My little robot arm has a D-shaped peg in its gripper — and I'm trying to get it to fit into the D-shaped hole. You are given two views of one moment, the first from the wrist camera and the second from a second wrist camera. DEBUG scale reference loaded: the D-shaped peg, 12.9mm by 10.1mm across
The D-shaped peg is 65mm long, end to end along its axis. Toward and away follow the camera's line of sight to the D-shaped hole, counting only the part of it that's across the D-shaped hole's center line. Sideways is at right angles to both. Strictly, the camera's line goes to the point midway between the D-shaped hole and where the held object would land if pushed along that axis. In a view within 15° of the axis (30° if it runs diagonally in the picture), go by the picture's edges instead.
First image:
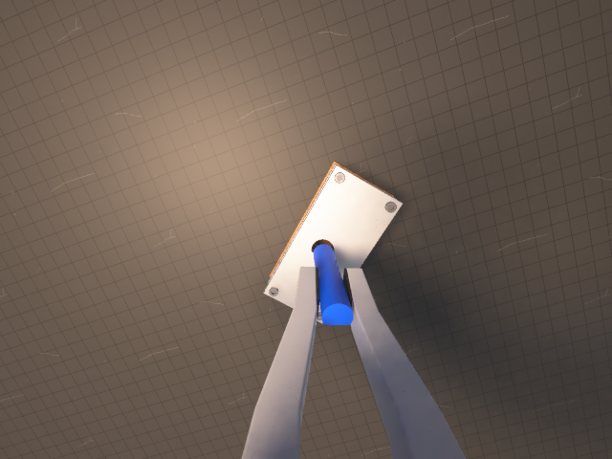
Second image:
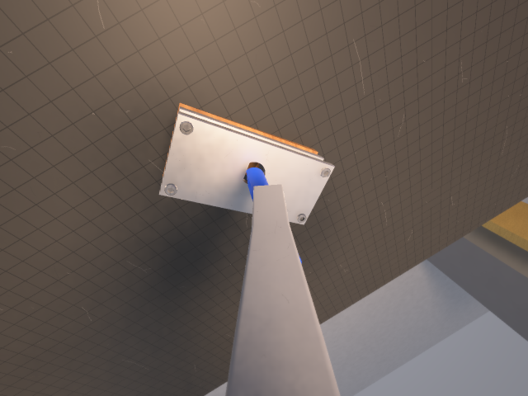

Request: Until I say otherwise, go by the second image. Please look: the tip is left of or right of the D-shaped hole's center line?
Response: Left

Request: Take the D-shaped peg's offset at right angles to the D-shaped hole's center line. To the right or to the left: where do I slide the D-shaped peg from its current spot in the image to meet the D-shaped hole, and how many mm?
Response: To the right, 1 mm

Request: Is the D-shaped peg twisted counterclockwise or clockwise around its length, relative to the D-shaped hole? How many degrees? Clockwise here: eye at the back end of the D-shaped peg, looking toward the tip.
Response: 27° counterclockwise

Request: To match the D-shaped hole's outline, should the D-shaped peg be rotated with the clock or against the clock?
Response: with

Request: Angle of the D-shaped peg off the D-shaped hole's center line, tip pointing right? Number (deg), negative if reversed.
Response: +4
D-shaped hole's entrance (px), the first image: (322, 250)
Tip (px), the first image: (323, 253)
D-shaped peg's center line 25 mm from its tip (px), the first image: (327, 271)
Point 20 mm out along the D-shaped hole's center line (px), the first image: (322, 261)
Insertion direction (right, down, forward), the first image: [0.06, -0.27, 0.96]
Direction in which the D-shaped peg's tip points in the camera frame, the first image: [-0.03, -0.31, 0.95]
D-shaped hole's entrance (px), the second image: (253, 173)
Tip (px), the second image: (253, 177)
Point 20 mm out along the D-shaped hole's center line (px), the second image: (261, 188)
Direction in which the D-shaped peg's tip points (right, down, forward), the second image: [-0.21, -0.56, 0.80]
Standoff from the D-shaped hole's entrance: 4 mm
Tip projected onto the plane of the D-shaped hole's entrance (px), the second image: (252, 174)
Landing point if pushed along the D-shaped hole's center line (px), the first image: (323, 251)

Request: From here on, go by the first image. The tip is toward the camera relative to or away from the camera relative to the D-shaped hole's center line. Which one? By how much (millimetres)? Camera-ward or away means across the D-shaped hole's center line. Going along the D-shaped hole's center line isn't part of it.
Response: 1 mm away
